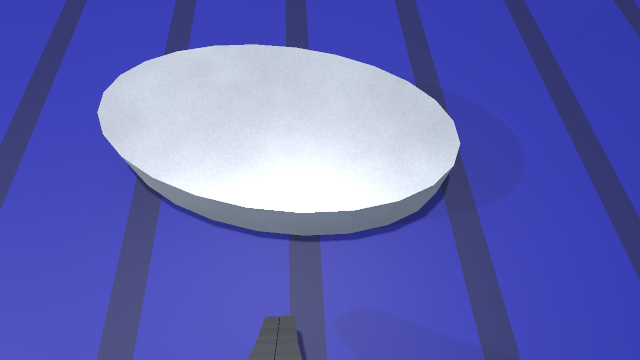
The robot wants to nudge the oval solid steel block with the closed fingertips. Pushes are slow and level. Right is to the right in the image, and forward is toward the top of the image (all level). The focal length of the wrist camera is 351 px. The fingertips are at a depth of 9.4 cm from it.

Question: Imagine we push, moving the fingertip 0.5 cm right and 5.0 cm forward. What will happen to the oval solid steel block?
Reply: It slides, and turns counterclockwise by about 10° (seen from above).

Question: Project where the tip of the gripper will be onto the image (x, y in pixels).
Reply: (302, 163)

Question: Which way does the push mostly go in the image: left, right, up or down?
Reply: up

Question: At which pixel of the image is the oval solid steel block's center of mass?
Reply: (277, 133)

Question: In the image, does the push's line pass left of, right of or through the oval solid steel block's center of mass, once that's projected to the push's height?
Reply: Right of it

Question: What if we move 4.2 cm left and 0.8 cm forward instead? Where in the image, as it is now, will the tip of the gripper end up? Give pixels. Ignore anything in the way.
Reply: (133, 289)
